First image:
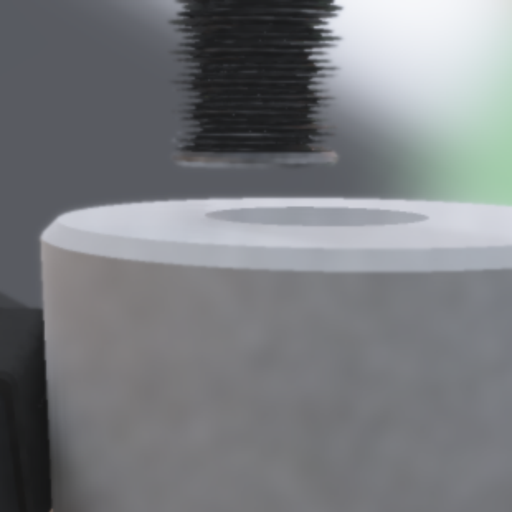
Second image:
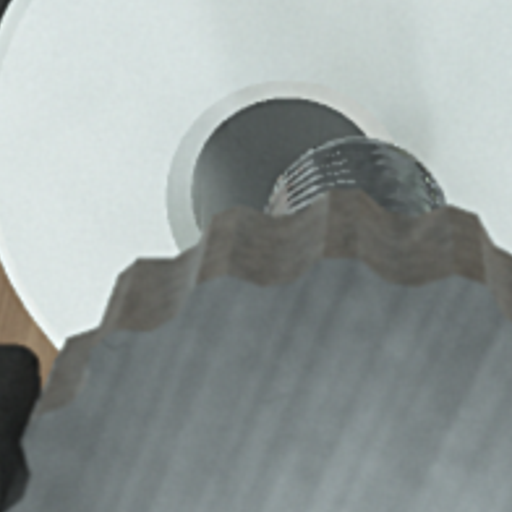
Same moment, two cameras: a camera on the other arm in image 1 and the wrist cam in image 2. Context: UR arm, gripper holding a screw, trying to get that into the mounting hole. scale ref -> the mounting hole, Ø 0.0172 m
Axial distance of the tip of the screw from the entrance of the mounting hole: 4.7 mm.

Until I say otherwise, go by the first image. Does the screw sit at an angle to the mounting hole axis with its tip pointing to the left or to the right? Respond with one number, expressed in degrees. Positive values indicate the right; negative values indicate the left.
0

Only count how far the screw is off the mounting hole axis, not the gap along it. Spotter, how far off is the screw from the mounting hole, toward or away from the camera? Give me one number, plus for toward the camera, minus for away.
+2 mm

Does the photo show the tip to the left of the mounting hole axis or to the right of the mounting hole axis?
left

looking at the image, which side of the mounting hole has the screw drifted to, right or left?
left

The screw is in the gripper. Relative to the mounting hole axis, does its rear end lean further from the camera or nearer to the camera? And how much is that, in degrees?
0°
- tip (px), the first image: (254, 164)
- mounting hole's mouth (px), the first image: (316, 215)
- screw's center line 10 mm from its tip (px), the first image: (255, 50)
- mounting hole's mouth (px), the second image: (287, 202)
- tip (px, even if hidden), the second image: (357, 225)
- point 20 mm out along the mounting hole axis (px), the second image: (274, 285)
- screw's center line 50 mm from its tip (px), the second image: (343, 497)
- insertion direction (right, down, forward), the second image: [0.07, -0.49, 0.87]
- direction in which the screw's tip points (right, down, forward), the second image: [0.07, -0.49, 0.87]
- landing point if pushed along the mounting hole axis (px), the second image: (357, 207)
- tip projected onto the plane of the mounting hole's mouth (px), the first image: (253, 216)
